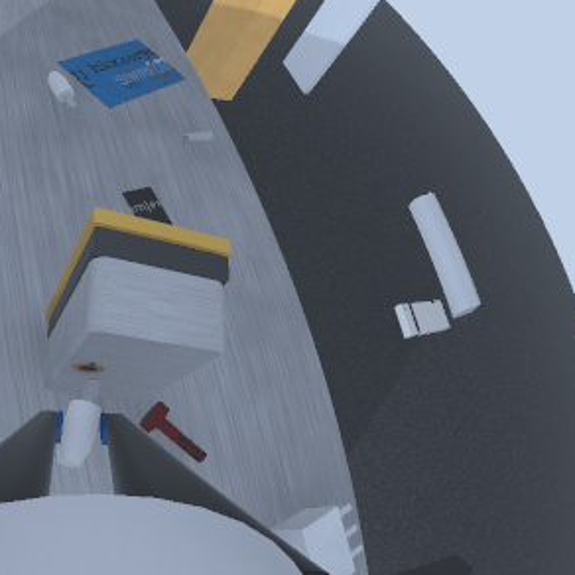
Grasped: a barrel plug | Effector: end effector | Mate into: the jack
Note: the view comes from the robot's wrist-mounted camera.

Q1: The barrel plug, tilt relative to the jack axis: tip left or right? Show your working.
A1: Tip at x=94, y=380
30 mm back along its center line: x=70, y=457
If it were straight, that would be at x=87, y=464
The difference has a component of 17.4 px left
At about 3.0 px/mm, that's 17.4 / 3.0 = 5.8 mm
Its back end leans asin(5.8 / 30) = 11° that way, so its tip points right
Final answer: Right

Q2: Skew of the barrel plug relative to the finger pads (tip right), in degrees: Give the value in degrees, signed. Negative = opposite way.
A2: 14

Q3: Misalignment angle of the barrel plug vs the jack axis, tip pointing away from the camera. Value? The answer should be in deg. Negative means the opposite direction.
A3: 11

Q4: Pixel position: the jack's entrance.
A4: x=87, y=368

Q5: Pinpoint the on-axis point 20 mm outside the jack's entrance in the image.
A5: x=82, y=425

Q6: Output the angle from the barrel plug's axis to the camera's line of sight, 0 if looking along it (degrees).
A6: 63°

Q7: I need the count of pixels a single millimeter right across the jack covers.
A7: 2.9

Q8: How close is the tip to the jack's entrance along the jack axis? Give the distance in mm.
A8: 2.2 mm

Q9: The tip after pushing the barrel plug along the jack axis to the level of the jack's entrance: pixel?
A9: x=94, y=374
